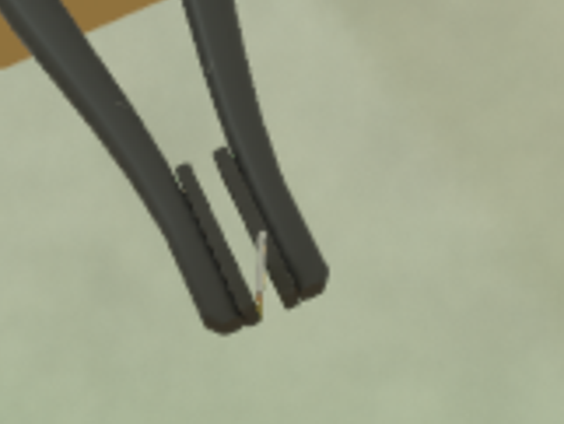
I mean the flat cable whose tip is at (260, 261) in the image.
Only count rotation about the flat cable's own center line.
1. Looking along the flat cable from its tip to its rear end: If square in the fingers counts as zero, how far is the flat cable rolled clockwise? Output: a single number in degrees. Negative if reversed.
27
